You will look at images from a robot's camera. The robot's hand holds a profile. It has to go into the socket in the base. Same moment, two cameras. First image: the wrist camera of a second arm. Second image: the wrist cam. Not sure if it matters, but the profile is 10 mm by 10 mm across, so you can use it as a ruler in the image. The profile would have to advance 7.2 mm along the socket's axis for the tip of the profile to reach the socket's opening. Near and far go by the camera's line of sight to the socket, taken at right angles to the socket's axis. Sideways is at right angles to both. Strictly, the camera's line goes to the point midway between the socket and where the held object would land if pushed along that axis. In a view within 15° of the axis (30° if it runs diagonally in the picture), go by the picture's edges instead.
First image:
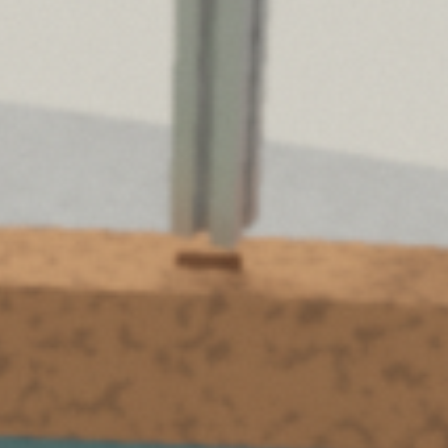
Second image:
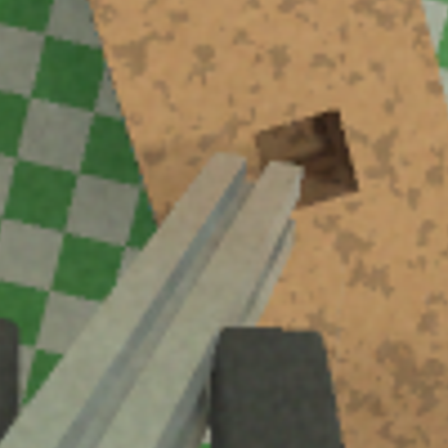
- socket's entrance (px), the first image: (208,260)
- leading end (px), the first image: (214,226)
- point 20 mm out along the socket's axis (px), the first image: (214,132)
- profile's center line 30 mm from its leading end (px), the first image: (221,42)
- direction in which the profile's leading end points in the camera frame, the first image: [-0.03, 0.79, 0.61]
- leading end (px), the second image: (253,200)
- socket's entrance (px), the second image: (306,162)
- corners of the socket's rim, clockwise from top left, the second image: (252,133), (338,107), (360,190), (275,216)
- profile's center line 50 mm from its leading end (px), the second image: (138,396)
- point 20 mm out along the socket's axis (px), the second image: (333,206)
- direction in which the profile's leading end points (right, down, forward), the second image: [0.19, -0.30, 0.93]
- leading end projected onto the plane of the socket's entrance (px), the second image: (247,185)
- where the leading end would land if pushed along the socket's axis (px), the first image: (212,273)
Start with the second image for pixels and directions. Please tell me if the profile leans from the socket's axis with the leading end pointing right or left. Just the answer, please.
right
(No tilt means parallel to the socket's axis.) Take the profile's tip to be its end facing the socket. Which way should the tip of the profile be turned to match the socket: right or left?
Left
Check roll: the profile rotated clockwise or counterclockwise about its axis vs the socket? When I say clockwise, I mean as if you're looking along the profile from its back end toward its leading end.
clockwise
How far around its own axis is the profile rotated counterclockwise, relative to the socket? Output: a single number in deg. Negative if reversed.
-22
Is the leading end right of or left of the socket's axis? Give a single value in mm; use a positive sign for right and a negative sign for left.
-7.4
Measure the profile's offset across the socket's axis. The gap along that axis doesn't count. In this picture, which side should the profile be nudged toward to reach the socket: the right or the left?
It should be nudged toward the right.
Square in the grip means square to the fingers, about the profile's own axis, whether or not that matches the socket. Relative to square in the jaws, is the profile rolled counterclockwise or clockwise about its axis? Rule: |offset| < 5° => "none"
none
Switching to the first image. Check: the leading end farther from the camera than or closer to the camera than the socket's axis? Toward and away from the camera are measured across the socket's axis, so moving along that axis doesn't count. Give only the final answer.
closer
